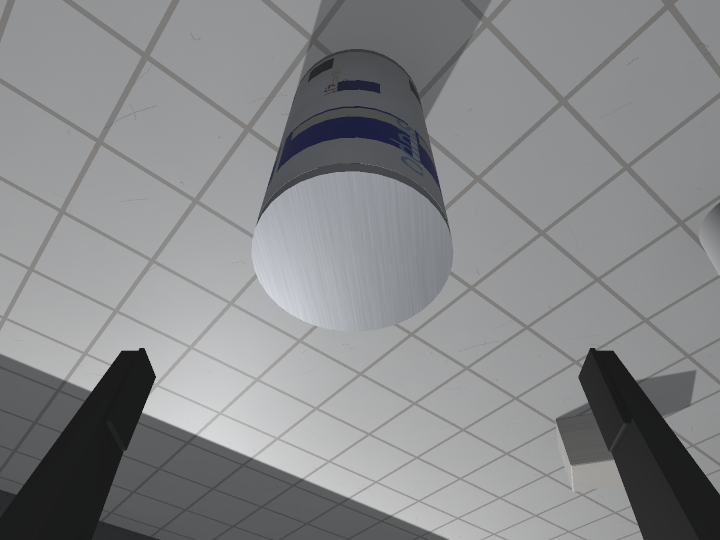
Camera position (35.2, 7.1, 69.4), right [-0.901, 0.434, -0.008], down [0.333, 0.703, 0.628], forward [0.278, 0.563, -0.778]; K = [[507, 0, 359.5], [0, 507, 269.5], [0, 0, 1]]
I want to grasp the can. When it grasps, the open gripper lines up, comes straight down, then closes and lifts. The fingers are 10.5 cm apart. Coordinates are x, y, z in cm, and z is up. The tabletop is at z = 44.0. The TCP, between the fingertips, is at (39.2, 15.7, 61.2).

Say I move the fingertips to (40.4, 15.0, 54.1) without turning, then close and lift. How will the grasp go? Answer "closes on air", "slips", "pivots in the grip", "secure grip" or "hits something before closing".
secure grip
